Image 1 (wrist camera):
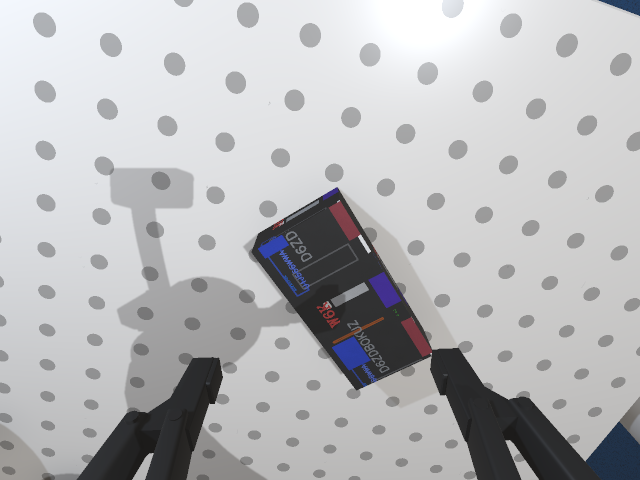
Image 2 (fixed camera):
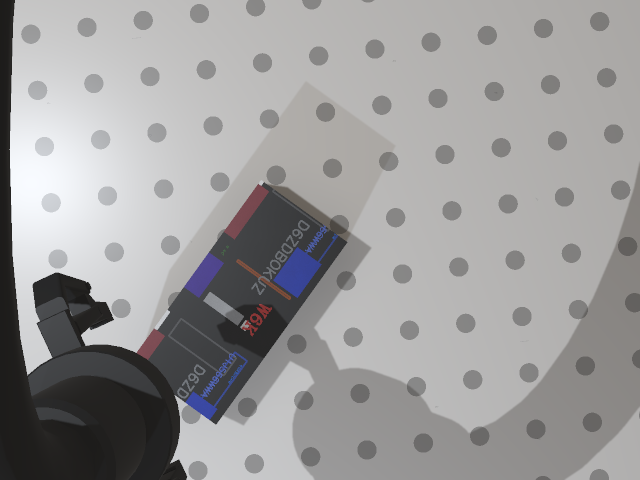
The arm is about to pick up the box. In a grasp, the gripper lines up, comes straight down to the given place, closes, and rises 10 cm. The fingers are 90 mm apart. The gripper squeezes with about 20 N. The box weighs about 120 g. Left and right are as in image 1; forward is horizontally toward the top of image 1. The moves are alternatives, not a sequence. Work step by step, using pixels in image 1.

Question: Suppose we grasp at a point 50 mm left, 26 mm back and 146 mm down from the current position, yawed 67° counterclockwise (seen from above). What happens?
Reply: Open fingertips: [244, 306] and [277, 214]
Their height above the table: 24 mm
Way in: clear.
The fingers overlap it by 14 mm from their tips.
They meet a corner or a slope.
That's too steep for friction to hold.
Answer: It slips out as the fingers close.

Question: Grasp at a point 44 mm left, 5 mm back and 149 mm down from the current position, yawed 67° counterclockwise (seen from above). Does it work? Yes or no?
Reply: Open fingertips: [248, 283] and [283, 186]
Their height above the table: 21 mm
Way in: clear.
The fingers overlap it by 17 mm from their tips.
They meet a corner or a slope.
That's too steep for friction to hold.
Answer: No

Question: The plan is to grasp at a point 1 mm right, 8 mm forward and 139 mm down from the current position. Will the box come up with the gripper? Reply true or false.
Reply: Open fingertips: [264, 229] and [381, 224]
Their height above the table: 31 mm
Way in: clear.
The fingers overlap it by 7 mm from their tips.
They meet a corner or a slope.
That's too steep for friction to hold.
Answer: false

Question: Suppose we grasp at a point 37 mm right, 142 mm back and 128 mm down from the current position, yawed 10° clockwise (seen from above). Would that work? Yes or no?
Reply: Open fingertips: [312, 380] and [410, 390]
Their height above the table: 42 mm
Way in: clear.
Between the pads: nothing. They close 4 mm short of it.
Answer: No

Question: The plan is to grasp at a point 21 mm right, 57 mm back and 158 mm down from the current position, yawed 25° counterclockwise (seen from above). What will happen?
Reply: Open fingertips: [299, 307] and [392, 267]
Their height above the table: 12 mm
Way in: clear.
The fingers overlap it by 26 mm from their tips.
Width at the pads: 79 mm
Once gripped, the pads press on it about 5° from head-on.
Weight: about 120 g
Center of mass: [347, 294], 5 mm horizontally from the middle of where it's gripped
The pads can hold that.
Answer: It's held firmly, and lifts cleanly.

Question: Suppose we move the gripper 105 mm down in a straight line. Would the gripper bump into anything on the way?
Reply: Path of the gripper's tip: [326, 363] to [321, 255]
Height above the table: 170 mm to 65 mm
Nothing is in the way.
Answer: No.

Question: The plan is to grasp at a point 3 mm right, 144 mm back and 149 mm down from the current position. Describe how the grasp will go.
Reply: Open fingertips: [276, 372] and [370, 369]
Their height above the table: 20 mm
Way in: a finger hits the box at [375, 378].
Answer: A finger hits the box on the way in.

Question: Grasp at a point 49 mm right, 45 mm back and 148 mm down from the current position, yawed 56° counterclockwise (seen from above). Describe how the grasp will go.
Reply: Open fingertips: [349, 318] and [411, 238]
Their height above the table: 22 mm
Way in: a finger hits the box at [354, 333].
Answer: A finger hits the box on the way in.
